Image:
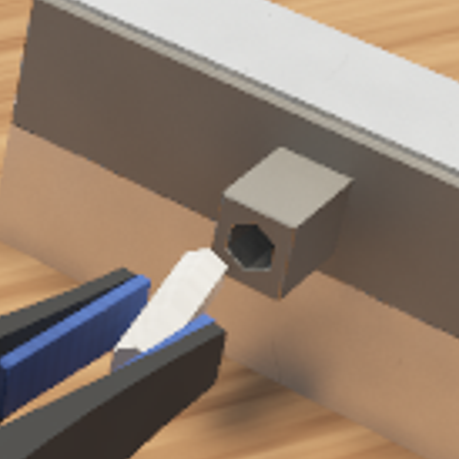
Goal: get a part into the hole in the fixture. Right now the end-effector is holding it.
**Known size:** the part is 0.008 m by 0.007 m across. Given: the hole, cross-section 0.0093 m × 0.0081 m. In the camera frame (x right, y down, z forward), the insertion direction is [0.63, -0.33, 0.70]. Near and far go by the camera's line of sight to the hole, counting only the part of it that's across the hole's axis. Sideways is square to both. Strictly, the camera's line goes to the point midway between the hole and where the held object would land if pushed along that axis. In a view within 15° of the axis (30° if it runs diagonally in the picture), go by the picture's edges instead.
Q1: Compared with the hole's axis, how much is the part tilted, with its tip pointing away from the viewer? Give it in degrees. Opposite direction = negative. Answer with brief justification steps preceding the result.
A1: Tip at (204, 269)
20 mm back along its center line: (163, 325)
If it were straight, that would be at (141, 321)
The difference has a component of 13.4 px toward the viewer
At about 4.78 px/mm, that's 13.4 / 4.78 = 2.8 mm
Its back end leans asin(2.8 / 20) = 8° that way, so its tip points away from the viewer
Answer: 8

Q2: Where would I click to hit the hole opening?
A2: (250, 247)

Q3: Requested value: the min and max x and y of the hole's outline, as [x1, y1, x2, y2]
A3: [227, 224, 273, 270]

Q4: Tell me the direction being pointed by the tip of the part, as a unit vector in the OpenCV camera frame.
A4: [0.47, -0.35, 0.81]

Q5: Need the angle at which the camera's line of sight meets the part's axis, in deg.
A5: 33°

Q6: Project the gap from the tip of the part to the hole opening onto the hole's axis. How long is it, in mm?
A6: 16.2 mm

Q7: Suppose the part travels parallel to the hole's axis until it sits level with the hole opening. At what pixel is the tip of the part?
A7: (252, 230)
